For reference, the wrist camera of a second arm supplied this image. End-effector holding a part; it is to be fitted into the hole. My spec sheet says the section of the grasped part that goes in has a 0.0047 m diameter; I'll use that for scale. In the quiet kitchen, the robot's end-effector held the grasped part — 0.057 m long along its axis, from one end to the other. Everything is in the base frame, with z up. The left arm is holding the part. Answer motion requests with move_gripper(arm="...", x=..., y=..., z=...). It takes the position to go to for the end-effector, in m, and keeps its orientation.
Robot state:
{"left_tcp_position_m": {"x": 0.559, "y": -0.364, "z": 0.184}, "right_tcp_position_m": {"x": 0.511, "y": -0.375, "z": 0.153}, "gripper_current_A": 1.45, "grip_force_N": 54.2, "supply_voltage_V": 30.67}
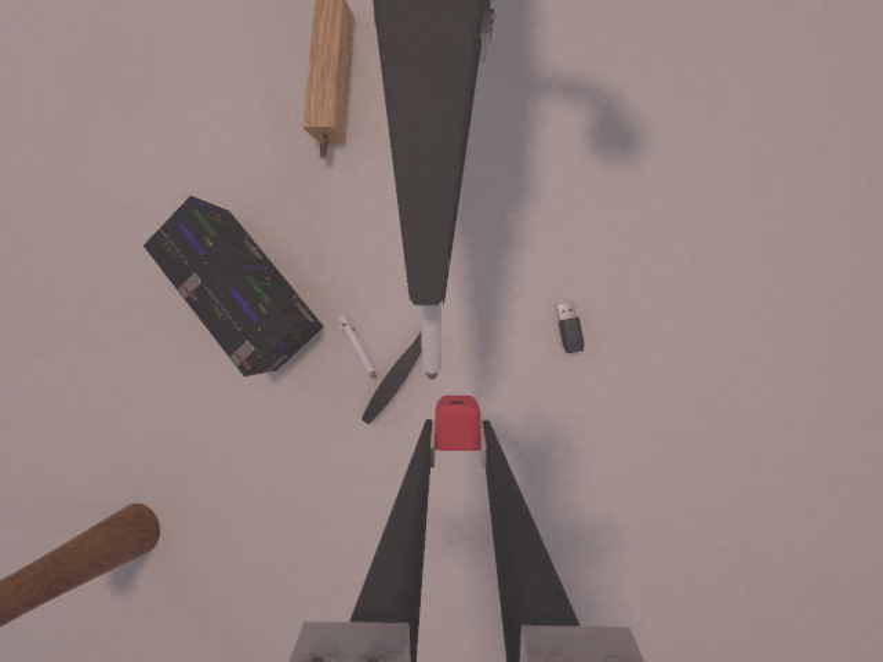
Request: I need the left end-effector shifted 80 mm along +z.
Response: move_gripper(arm="left", x=0.559, y=-0.364, z=0.264)
